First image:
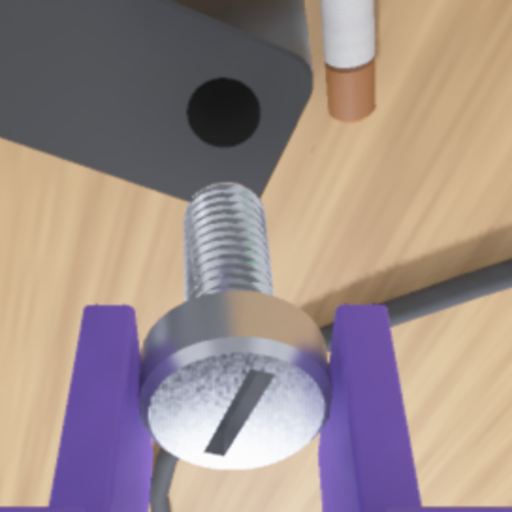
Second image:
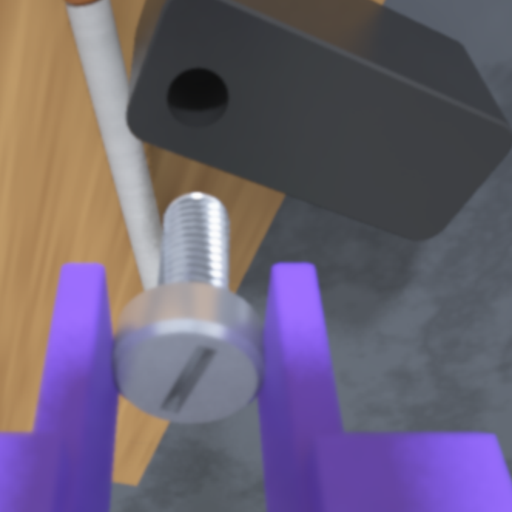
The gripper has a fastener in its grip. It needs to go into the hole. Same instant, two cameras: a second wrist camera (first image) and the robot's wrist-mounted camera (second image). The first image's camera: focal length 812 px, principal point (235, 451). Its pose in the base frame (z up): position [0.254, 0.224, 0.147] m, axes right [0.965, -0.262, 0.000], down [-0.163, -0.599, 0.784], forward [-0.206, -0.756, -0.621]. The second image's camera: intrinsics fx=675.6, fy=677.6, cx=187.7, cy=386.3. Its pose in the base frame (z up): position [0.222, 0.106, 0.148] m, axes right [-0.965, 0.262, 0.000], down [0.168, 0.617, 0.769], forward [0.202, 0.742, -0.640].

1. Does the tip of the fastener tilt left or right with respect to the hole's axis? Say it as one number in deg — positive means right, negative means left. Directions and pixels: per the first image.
-3

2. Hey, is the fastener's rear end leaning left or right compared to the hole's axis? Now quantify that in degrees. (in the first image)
right, 3°

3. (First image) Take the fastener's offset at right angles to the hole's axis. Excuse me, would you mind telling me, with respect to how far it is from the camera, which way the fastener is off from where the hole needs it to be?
Too near the camera

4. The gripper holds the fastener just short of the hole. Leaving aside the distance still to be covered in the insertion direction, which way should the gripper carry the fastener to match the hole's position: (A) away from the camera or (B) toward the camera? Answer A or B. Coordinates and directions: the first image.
A

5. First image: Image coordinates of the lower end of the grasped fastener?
(224, 215)

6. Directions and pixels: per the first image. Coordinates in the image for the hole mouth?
(223, 113)

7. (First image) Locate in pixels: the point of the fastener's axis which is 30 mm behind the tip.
(235, 399)

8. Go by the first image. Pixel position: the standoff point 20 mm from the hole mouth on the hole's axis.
(222, 193)

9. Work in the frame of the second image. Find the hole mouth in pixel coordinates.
(197, 98)

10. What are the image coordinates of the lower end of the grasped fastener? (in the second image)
(196, 219)

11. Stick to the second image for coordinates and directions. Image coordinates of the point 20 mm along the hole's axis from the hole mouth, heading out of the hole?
(198, 162)

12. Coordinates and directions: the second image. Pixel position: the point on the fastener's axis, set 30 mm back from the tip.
(187, 368)

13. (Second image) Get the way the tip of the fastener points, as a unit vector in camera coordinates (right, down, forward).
[0.05, -0.77, 0.64]

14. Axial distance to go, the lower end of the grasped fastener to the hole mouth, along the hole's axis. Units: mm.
30 mm

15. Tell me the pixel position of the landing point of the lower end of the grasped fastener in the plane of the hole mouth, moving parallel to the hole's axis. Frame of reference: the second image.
(195, 117)

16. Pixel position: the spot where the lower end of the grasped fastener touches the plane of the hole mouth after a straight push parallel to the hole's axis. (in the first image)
(226, 90)
